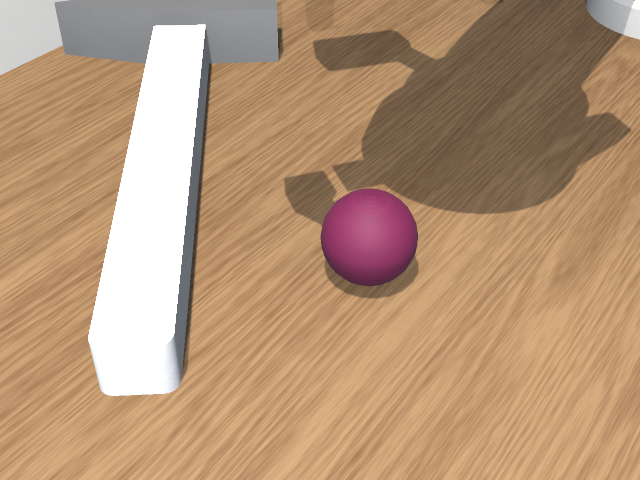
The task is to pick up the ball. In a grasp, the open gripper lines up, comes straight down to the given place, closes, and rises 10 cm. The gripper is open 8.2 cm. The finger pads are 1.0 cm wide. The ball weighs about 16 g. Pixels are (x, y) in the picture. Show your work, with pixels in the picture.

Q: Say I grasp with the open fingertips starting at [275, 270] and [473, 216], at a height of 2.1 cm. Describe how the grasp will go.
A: Way in: clear.
The fingers overlap it by 1.6 cm from their tips.
Width at the pads: 3.5 cm
Once gripped, the pads press on it about 15° from head-on.
Weight: about 16 g
Center of mass: [369, 237], 0.7 cm horizontally from the middle of where it's gripped
The pads can hold that.
Answer: It's held firmly, and lifts cleanly.
